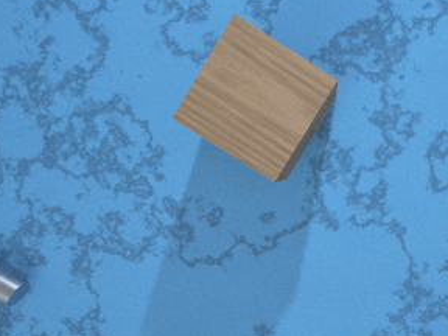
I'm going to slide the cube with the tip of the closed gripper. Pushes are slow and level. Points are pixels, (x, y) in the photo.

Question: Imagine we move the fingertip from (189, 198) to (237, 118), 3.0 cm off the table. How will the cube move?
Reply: It slides, and turns clockwise by about 15° (seen from above).
